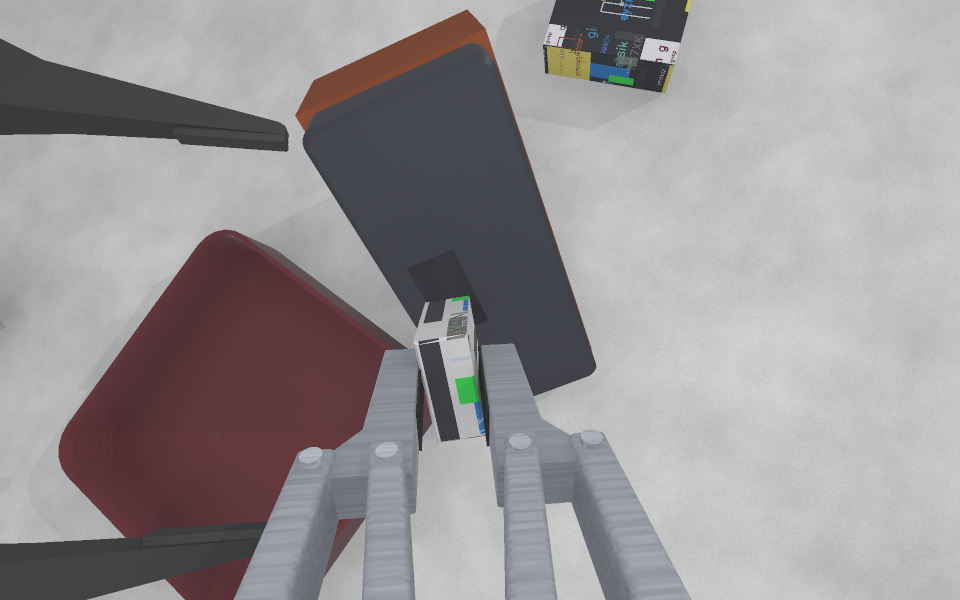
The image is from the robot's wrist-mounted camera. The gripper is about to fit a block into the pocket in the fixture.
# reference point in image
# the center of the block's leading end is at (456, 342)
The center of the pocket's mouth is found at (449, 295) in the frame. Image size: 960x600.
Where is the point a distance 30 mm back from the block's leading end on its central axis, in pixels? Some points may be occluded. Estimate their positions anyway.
(451, 388)
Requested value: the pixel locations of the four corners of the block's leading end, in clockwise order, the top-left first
(428, 303), (467, 297), (482, 379), (446, 385)
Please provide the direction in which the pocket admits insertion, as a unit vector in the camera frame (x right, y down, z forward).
[-0.15, -0.59, 0.79]
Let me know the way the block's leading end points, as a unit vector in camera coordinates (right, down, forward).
[-0.01, -0.33, 0.94]
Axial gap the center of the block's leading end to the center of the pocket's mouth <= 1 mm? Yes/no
no
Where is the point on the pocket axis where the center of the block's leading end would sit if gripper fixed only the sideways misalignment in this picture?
(455, 336)
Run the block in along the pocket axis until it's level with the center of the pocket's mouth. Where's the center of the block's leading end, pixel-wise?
(449, 301)
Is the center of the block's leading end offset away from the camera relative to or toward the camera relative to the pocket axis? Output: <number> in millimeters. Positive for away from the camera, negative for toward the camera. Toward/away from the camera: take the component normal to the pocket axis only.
+2.7
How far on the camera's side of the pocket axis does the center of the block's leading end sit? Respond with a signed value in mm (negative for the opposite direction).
-2.7
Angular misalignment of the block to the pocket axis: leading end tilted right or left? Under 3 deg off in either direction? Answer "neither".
right
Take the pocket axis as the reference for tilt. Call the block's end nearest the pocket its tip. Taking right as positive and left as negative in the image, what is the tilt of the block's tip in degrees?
6.0°
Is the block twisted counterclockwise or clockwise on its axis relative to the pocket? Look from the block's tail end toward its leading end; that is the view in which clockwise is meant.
clockwise
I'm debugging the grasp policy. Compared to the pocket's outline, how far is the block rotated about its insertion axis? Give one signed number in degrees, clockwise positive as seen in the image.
12.5°
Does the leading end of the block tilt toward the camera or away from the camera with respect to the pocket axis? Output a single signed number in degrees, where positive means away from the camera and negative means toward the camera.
+18.1
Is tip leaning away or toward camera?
away
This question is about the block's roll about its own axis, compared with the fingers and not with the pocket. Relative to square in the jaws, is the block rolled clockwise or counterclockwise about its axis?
counterclockwise
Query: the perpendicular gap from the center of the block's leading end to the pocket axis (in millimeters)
2.7 mm
